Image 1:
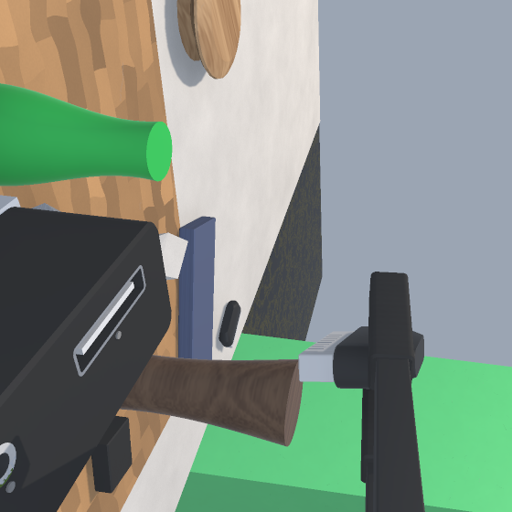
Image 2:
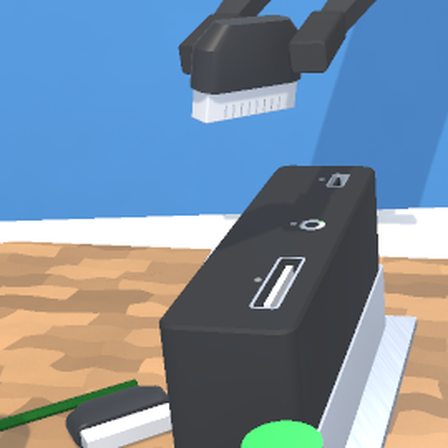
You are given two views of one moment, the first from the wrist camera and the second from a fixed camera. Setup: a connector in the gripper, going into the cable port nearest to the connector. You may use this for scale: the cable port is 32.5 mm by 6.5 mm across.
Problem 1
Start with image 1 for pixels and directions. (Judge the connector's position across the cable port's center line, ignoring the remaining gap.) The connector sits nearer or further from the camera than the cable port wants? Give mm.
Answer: Further, 5 mm.
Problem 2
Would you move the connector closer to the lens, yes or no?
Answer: Yes
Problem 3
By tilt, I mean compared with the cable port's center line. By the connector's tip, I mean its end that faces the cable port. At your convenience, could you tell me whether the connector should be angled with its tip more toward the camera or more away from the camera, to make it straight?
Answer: Toward
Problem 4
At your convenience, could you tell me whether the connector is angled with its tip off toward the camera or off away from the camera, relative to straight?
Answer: Away
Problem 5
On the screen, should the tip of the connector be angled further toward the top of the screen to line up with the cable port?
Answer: Yes
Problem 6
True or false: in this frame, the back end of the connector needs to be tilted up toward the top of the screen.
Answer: False
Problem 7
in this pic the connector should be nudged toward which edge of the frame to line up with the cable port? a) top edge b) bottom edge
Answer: a
